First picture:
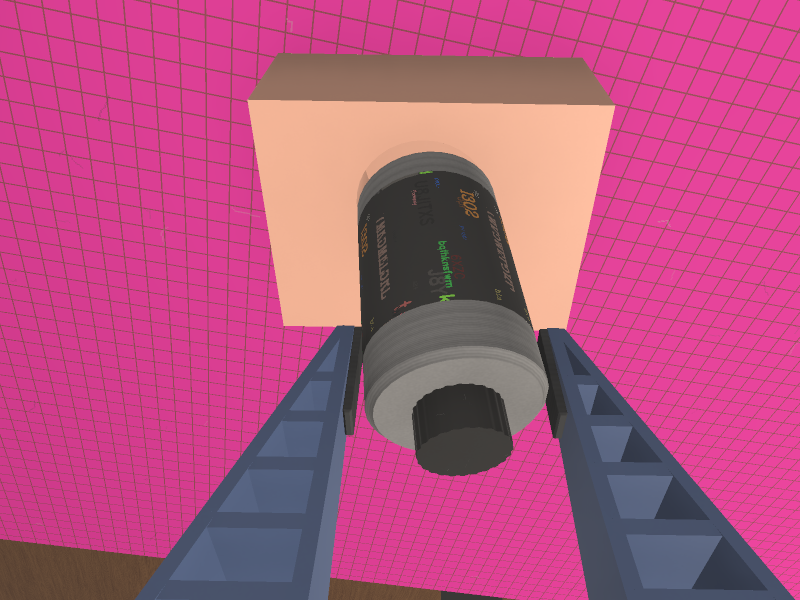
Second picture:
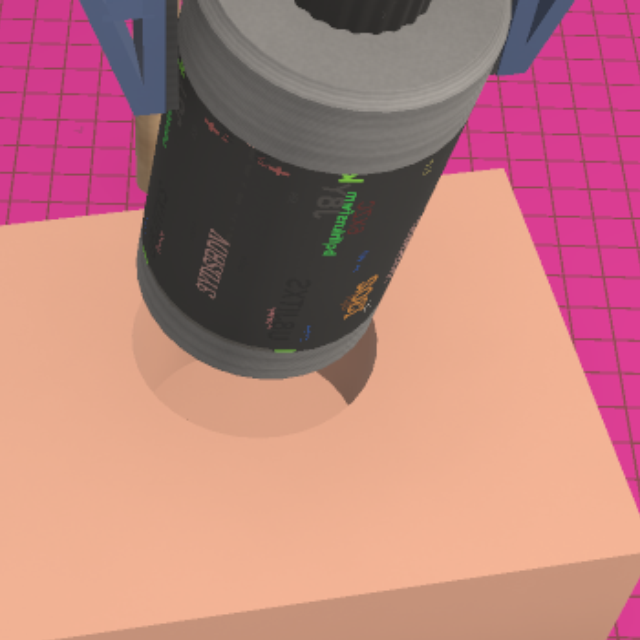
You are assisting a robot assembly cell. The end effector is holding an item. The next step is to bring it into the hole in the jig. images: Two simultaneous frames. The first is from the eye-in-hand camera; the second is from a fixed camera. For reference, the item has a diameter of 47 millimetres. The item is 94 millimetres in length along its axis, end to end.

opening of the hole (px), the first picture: (423, 203)
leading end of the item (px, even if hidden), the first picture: (425, 207)
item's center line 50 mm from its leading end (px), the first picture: (443, 316)
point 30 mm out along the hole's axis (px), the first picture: (422, 248)
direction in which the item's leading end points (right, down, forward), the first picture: [-0.09, -0.74, 0.67]
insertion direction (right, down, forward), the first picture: [0.02, -0.62, 0.78]
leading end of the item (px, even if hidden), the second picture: (256, 276)
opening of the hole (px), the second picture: (254, 336)
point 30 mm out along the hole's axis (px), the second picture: (261, 233)
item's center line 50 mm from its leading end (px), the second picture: (310, 111)
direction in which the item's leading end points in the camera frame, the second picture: [-0.15, 0.43, 0.89]
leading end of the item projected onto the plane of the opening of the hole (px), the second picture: (254, 315)
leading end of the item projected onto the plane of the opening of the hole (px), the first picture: (425, 191)
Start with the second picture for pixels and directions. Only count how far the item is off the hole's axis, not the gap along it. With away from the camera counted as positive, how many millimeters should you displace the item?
-5.3 mm
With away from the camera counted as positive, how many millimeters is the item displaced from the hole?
5.3 mm
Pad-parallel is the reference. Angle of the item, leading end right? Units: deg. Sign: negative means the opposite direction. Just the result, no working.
-5.8
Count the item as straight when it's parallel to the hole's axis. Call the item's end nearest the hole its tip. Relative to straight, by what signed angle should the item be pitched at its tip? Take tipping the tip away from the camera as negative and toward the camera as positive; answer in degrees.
+7.8°
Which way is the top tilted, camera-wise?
Toward the camera.
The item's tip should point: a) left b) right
b
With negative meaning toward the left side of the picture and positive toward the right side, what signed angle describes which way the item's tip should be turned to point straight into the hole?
+7.9°
